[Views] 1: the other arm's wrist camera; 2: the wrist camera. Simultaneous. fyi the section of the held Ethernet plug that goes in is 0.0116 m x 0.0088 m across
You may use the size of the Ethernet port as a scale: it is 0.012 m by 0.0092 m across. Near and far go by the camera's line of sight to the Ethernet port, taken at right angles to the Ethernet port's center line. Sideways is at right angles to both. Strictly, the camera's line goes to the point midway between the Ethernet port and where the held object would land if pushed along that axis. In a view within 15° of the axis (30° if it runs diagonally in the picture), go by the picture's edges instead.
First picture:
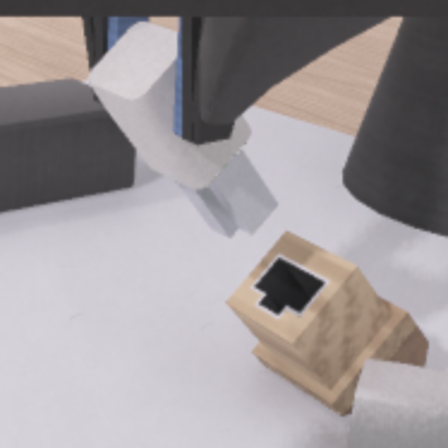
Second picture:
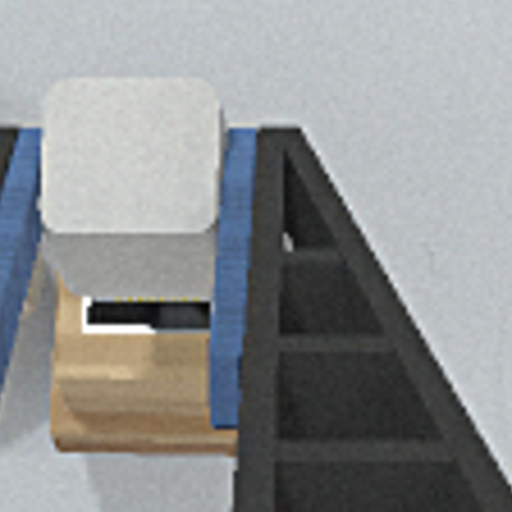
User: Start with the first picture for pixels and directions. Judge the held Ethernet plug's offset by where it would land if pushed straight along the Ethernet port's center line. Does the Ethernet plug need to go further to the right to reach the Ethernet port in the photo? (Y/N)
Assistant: N
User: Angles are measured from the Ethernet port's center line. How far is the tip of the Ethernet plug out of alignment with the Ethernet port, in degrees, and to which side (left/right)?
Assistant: 2 degrees, left
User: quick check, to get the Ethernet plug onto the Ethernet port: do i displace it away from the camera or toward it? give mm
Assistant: toward the camera, 2.5 mm
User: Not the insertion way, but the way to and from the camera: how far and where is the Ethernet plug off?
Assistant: 2.5 mm too far from the camera
